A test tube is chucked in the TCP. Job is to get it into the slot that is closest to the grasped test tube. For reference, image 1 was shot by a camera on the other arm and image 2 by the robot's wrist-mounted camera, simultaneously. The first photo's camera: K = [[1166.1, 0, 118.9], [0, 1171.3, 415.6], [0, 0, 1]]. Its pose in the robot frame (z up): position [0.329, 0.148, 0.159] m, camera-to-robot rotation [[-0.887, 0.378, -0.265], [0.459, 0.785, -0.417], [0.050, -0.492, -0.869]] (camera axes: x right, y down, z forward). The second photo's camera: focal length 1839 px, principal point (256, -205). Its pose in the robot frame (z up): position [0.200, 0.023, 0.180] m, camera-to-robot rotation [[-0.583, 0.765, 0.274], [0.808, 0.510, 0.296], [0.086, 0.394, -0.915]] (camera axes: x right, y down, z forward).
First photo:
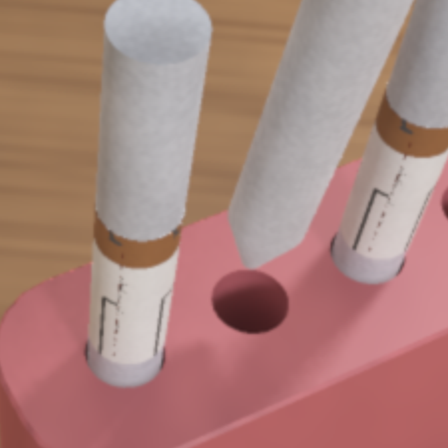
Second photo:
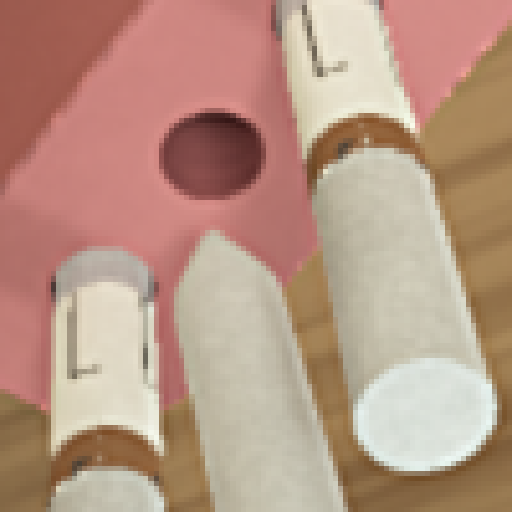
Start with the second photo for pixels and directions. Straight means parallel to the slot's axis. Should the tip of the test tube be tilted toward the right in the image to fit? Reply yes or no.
yes
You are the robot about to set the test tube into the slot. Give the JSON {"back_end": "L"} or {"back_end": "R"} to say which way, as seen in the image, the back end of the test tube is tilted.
{"back_end": "R"}
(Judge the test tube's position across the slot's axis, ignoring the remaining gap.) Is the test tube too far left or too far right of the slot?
left
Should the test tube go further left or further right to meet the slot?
right
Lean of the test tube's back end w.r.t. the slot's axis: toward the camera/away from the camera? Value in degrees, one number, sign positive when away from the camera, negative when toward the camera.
0
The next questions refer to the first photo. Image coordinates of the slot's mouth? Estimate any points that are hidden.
(250, 301)
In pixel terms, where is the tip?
(250, 261)
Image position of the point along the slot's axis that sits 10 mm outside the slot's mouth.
(263, 250)
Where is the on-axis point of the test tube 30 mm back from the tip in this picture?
(325, 75)
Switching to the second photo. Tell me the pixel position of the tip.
(211, 241)
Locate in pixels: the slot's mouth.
(212, 155)
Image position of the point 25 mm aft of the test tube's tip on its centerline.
(265, 452)
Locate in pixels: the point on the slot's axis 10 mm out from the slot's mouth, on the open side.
(219, 224)
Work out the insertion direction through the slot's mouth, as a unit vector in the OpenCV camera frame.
[-0.09, -0.39, 0.91]
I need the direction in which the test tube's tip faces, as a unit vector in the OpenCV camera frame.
[-0.18, -0.39, 0.90]
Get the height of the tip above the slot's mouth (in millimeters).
9.8 mm
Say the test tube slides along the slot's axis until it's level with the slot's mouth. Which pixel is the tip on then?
(204, 174)
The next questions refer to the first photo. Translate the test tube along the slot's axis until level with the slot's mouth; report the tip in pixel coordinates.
(238, 310)
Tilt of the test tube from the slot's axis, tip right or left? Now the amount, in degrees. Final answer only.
left, 5°
